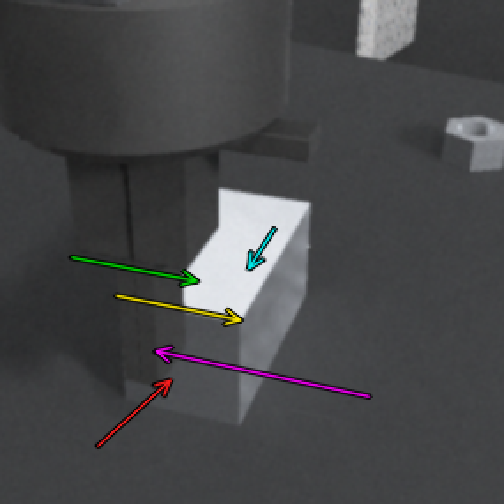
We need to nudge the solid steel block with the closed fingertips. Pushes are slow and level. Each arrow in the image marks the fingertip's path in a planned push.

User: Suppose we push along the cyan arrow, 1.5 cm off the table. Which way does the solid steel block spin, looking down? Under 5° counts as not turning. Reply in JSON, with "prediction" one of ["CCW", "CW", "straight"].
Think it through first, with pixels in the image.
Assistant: The push goes from [274, 229] to [249, 268].
In the image, it goes mostly down.
The center of mass is at [222, 296]. Projected to the push's height, it's at [223, 310].
The push's line passes through the center of mass.
Pushing down, through the center of mass, slides it with almost no turn.
Answer: {"prediction": "straight"}
